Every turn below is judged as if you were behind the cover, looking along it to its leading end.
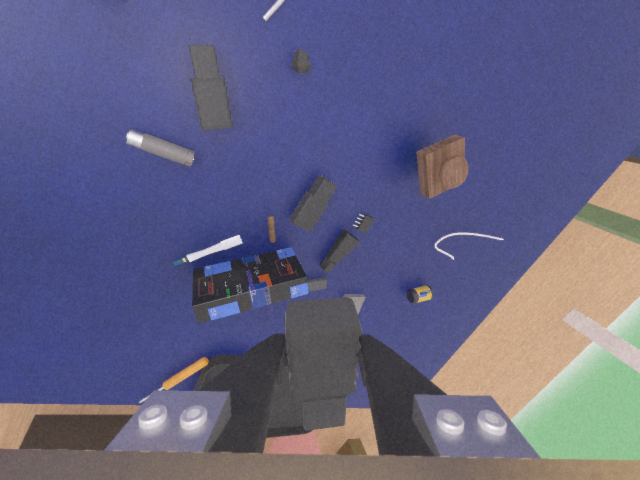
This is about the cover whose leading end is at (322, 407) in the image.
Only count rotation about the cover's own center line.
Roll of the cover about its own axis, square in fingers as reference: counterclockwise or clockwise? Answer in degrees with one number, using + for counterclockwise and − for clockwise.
7
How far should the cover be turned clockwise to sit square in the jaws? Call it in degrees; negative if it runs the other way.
7
